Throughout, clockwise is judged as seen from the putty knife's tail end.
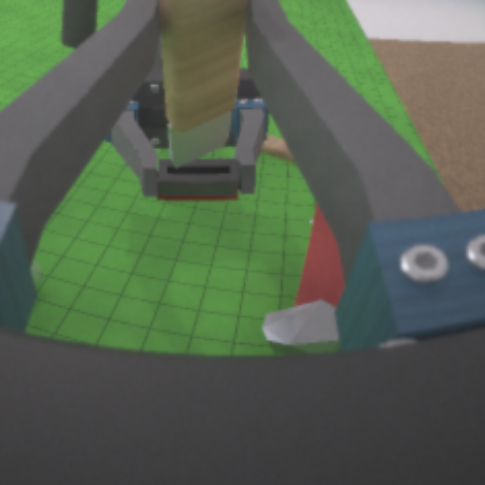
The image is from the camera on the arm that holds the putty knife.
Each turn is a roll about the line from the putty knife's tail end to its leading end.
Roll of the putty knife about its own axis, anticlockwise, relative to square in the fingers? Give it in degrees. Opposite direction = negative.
31
